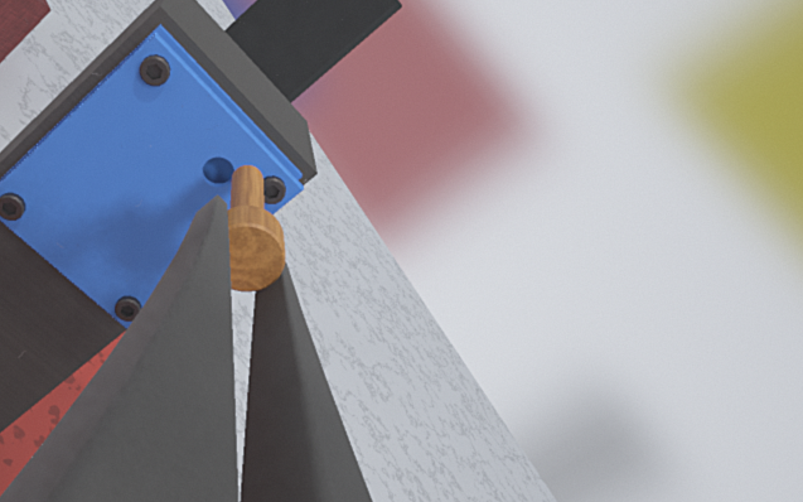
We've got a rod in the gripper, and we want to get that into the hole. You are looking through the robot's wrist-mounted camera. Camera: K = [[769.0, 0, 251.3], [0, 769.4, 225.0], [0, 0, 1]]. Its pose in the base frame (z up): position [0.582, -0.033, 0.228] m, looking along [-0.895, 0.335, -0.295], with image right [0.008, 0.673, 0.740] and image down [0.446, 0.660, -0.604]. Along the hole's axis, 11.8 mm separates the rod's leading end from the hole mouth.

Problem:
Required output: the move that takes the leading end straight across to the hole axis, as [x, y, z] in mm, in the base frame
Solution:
[0.0, -2.4, -7.1]
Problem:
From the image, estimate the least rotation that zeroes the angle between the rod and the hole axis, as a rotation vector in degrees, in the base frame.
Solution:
[0, 0, 0]
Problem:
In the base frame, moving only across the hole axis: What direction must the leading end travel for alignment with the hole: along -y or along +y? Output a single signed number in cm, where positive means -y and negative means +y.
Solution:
0.24
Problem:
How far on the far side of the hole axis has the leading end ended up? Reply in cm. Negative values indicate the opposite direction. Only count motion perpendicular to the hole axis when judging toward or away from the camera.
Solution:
-0.35
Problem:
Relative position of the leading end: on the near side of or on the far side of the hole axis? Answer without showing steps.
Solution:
Near side
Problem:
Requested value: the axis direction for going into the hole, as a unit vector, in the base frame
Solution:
[-1.00, 0.01, 0.00]
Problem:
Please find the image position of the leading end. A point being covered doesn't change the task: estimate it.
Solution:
(247, 179)
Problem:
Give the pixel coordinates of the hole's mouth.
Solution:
(218, 172)
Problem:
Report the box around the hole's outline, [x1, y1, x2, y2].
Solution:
[202, 157, 234, 187]
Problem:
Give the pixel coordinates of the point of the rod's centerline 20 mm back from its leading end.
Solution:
(246, 219)
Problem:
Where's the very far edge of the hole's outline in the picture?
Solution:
(217, 187)
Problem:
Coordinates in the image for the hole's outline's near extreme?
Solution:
(219, 157)
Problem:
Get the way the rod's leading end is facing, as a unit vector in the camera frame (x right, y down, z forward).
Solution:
[0.00, -0.44, 0.90]
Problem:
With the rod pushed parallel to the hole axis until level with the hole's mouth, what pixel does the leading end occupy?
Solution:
(247, 160)
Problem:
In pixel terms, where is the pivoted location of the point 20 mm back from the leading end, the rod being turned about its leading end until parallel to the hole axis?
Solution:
(246, 219)
